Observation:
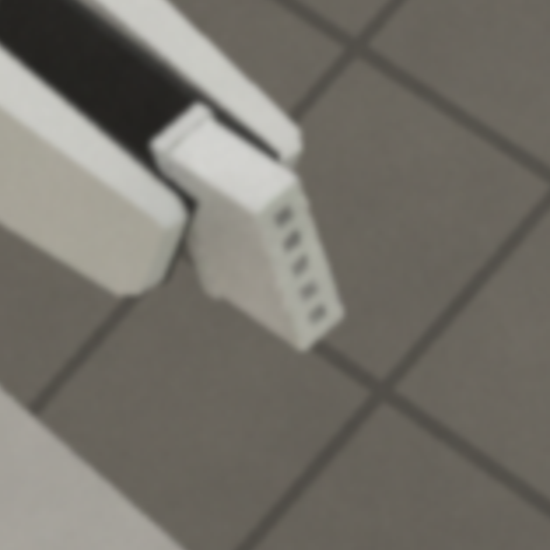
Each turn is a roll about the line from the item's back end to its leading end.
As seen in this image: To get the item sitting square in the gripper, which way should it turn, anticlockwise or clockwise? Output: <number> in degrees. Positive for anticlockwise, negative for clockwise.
-27

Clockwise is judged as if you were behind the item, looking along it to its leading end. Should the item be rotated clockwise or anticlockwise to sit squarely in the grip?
anticlockwise

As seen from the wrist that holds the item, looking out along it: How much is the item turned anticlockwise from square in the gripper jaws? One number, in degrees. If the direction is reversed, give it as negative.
-27

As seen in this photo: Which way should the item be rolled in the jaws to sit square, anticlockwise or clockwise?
clockwise
